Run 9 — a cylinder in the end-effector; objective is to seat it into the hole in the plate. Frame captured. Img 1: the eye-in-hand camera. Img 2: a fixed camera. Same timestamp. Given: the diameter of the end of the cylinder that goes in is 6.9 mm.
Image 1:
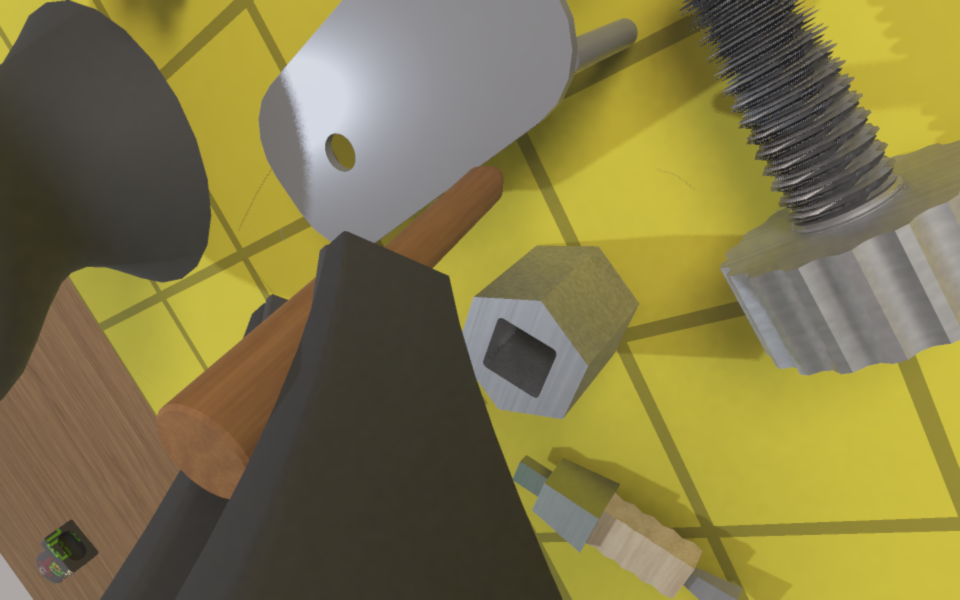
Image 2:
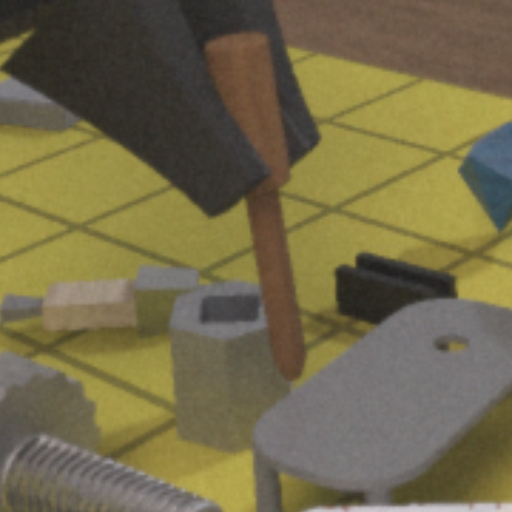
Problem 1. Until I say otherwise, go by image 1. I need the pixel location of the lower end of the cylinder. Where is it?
(494, 175)
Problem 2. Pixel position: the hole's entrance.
(340, 152)
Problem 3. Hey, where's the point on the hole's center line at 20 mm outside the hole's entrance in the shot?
(263, 185)
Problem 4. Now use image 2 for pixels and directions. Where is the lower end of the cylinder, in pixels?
(293, 377)
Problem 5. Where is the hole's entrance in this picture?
(451, 343)
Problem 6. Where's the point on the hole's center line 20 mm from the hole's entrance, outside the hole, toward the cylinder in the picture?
(446, 251)
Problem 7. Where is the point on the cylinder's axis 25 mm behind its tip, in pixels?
(272, 257)
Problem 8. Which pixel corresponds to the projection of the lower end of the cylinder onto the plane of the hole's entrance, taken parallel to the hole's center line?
(293, 378)
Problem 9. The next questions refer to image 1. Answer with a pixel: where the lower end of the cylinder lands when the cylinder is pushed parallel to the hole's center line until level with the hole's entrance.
(495, 174)
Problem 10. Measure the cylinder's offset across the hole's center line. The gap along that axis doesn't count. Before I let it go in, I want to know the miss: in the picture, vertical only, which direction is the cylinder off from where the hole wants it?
Down
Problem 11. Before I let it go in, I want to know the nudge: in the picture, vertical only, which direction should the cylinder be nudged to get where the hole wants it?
Up
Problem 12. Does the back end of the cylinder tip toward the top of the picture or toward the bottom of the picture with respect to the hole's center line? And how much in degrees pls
7° down
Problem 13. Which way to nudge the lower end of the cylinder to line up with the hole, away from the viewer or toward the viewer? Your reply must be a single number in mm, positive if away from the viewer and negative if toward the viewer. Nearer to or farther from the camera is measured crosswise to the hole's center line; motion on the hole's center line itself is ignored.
30.5
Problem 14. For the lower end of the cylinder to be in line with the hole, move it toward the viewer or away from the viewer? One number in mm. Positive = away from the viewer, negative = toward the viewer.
30.5
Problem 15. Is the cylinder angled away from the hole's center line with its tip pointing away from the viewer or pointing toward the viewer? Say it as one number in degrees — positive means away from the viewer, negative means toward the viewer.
1
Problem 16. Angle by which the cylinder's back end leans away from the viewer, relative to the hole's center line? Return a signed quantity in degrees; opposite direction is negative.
-1
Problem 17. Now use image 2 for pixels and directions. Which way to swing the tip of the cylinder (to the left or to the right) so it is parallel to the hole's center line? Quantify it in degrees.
6° left
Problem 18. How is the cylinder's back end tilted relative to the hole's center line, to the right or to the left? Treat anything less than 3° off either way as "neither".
left
